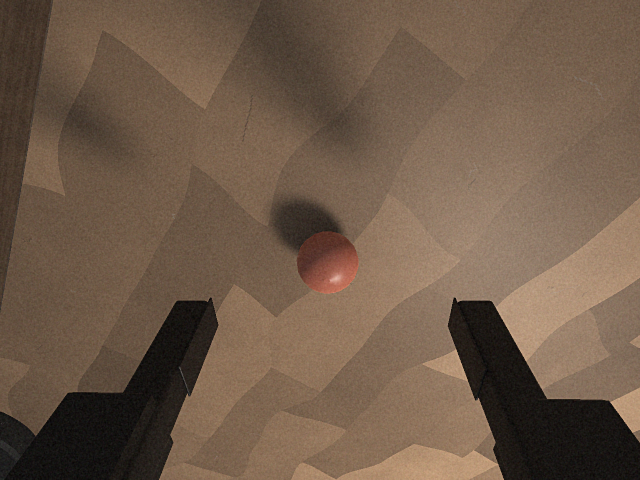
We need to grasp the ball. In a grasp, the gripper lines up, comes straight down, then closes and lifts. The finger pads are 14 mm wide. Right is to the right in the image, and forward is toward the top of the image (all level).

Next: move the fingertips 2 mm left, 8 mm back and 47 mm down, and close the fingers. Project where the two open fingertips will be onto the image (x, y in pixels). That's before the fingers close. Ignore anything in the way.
(241, 258) and (417, 257)

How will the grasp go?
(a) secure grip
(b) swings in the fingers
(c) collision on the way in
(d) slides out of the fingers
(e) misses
a

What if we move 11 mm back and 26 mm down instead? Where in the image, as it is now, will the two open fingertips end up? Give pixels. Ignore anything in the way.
(236, 290) and (430, 290)

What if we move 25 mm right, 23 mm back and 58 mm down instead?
(296, 270) and (459, 270)
